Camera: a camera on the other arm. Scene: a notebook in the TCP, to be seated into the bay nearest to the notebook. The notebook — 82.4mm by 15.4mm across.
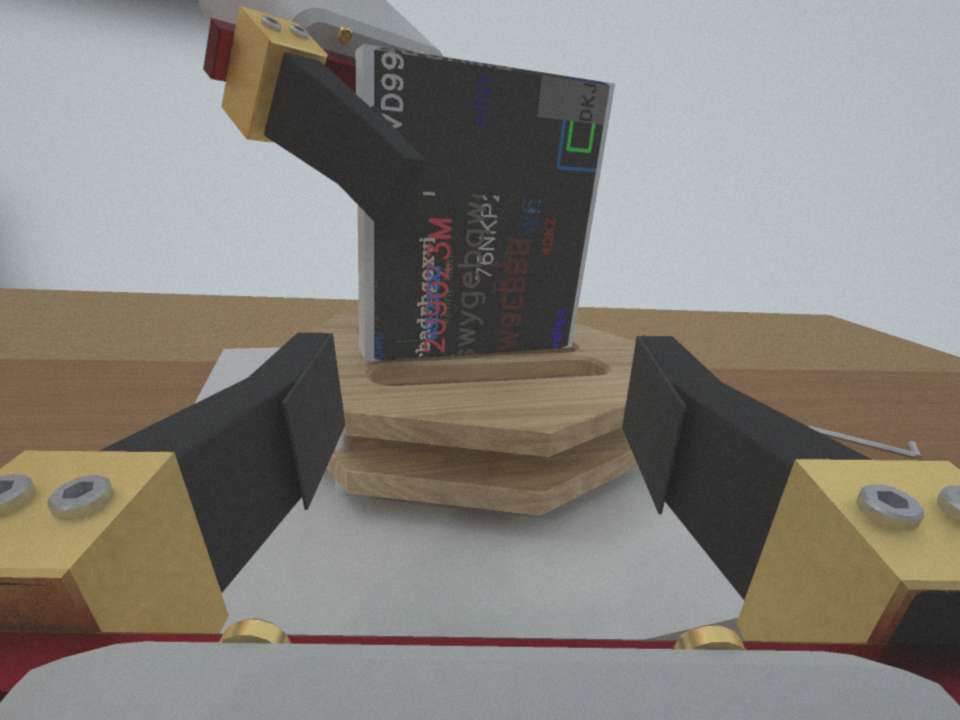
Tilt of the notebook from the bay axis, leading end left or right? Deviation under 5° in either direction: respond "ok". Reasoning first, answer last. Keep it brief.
Leading end at (471, 347)
50 mm back along its center line: (482, 212)
If it were straight, that would be at (480, 211)
The difference has a component of 2.8 px right
At about 2.89 px/mm, that's 2.8 / 2.89 = 1.0 mm
Its upper end leans asin(1.0 / 50) = 1° that way, so its leading end points left
Answer: ok

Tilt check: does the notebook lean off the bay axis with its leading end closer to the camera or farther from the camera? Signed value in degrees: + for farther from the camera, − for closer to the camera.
3

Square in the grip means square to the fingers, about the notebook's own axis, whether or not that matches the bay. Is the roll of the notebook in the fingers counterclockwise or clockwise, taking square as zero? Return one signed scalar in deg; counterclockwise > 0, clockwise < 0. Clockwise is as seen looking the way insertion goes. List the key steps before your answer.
Across its leading end, its midline runs from (363, 354) to (564, 341)
Square in the fingers, that would run from (390, 376) to (531, 325)
So it's rolled about 29° clockwise
Answer: -29

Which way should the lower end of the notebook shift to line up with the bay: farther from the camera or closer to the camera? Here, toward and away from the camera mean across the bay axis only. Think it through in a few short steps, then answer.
Leading end at (471, 347), bay at (474, 346)
Gap along the axis ≈ 2.0 mm
Pushed straight in, it lands at (471, 352)
Its miss has a component of 5.8 px closer to the camera
Scale that way ≈ 0.81 px/mm
Offset = 5.8 / 0.81 = 7.2 mm
Answer: farther
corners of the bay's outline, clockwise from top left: (362, 342), (562, 337), (582, 350), (366, 358)
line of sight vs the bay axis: 72°
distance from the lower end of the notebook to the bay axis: 7.3 mm
